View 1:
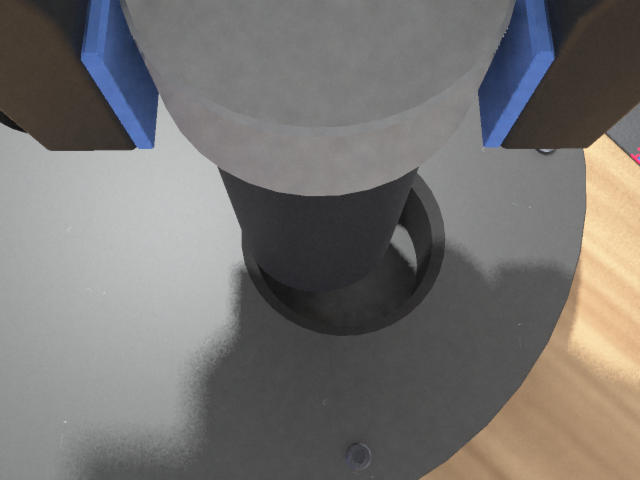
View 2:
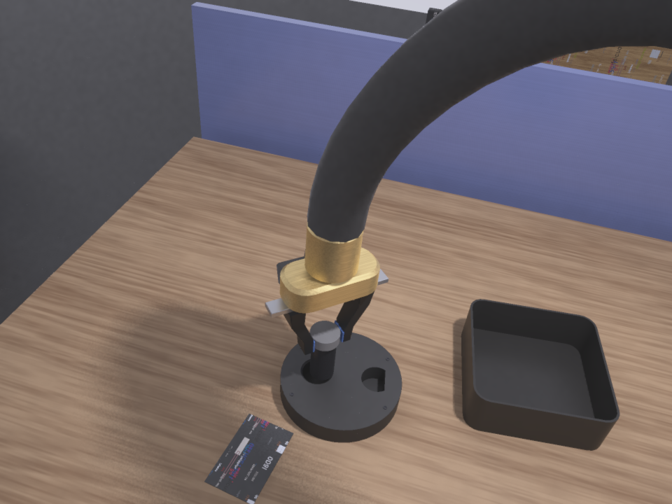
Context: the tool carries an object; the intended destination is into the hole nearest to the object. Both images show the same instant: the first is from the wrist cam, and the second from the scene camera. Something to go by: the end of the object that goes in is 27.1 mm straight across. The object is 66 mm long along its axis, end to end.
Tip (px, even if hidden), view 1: [318, 220]
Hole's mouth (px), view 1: [343, 233]
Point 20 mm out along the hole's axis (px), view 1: [347, 192]
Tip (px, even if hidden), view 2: [321, 371]
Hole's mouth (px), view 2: [317, 370]
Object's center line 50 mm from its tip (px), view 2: [324, 341]
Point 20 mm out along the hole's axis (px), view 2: [318, 359]
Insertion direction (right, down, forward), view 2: [-0.08, 0.77, 0.63]
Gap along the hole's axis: 0.0002 m
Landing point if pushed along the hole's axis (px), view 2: [321, 371]
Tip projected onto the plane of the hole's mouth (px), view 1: [318, 220]
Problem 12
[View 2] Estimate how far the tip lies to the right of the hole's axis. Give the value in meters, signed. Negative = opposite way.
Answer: +0.0052
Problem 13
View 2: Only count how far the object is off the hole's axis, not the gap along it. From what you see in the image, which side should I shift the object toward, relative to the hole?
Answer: The left
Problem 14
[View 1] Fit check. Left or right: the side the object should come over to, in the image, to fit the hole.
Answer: Right
